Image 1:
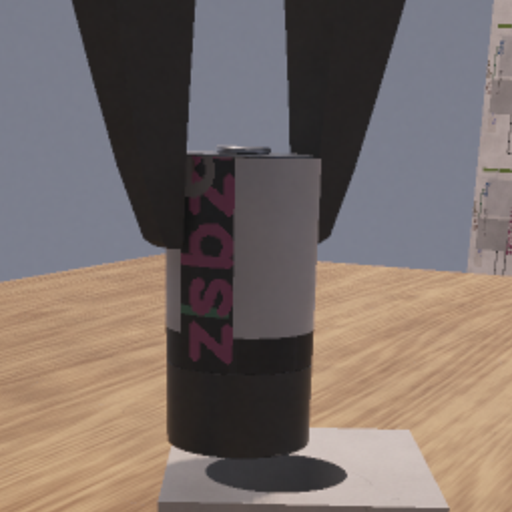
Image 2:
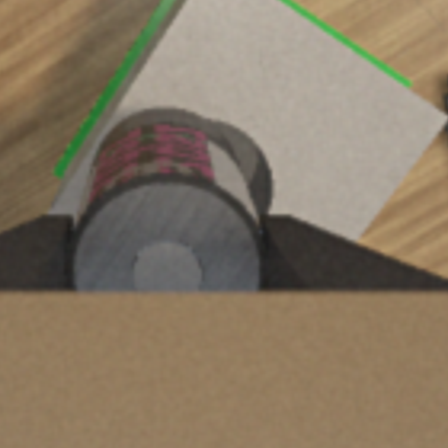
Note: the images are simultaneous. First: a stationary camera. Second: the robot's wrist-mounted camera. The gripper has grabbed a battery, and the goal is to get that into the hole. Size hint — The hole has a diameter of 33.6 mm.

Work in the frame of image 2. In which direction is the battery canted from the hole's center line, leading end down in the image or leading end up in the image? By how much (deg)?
0°
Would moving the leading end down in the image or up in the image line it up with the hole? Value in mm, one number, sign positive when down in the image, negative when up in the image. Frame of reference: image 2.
4.3
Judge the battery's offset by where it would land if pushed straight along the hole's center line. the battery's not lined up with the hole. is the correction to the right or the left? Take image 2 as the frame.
to the right
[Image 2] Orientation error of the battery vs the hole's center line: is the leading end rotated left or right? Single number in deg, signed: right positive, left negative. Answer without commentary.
0
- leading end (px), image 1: (238, 440)
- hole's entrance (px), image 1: (276, 472)
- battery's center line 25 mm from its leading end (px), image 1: (240, 330)
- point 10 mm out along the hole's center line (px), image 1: (277, 430)
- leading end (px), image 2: (165, 180)
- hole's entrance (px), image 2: (200, 190)
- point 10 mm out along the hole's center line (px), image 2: (202, 202)
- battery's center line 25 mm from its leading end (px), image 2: (165, 211)
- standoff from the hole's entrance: 7.5 mm
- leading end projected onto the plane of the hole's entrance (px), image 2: (164, 172)
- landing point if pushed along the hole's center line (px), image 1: (237, 472)
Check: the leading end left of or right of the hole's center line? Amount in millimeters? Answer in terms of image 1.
9.1 mm left
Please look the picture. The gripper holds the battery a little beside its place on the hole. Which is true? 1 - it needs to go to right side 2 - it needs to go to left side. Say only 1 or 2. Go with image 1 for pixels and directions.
1
